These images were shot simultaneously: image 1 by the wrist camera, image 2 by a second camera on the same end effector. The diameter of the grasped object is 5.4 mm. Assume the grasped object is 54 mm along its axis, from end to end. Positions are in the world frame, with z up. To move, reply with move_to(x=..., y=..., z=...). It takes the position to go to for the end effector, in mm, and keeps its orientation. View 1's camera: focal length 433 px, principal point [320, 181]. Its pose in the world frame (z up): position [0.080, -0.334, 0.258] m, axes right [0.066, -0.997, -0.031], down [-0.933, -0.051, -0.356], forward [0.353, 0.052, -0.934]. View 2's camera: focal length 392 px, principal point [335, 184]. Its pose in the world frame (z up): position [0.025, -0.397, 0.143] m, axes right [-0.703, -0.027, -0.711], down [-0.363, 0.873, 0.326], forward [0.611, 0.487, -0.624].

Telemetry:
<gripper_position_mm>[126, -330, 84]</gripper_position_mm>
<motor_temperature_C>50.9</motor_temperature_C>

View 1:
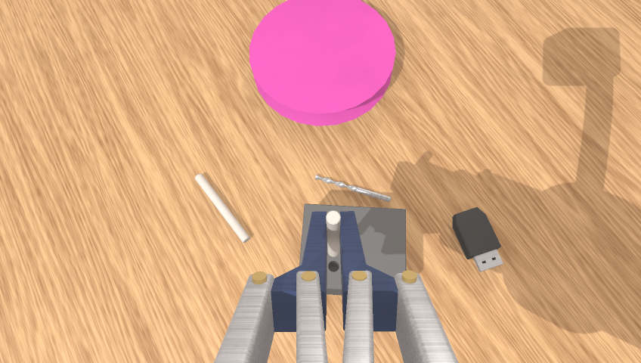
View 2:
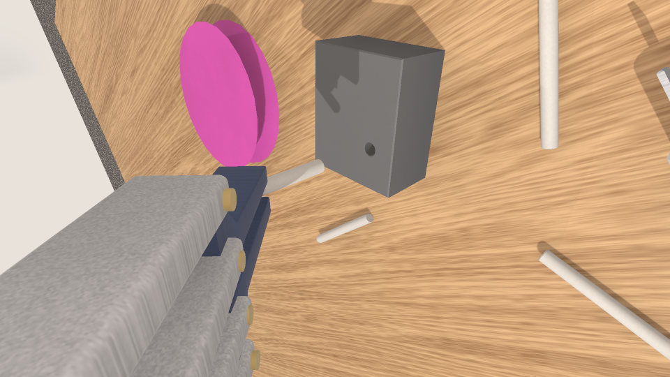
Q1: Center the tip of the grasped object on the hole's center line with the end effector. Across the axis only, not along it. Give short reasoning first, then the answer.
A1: Now at [126, -330, 84]
Move by [-3, 0, 0]
x: 126 - 3 = 123
y: -330 + 0 = -330
z: 84 + 0 = 84
Final answer: move_to(x=123, y=-330, z=84)
